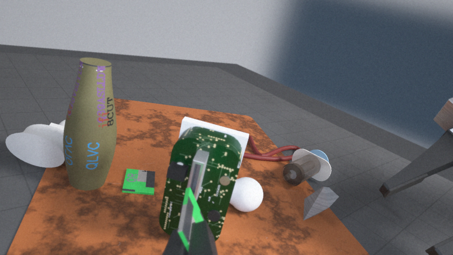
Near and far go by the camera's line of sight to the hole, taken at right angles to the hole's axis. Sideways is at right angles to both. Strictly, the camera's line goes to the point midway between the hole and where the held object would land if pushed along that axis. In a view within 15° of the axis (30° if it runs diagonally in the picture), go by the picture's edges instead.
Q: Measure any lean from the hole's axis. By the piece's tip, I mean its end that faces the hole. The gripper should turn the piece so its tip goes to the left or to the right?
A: So the tip goes to the right.
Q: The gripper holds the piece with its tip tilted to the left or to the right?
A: The tip is tilted to the left.
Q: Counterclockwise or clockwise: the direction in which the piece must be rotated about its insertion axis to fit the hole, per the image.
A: clockwise
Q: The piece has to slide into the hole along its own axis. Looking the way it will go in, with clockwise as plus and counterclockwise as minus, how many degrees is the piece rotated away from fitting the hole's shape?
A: -32°
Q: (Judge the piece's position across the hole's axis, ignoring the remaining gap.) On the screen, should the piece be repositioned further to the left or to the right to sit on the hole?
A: It should be repositioned further to the left.
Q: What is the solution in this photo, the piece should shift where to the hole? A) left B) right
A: A
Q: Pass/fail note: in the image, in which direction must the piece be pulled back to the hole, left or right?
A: Left
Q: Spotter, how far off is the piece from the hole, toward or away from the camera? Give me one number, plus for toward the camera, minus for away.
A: -4 mm
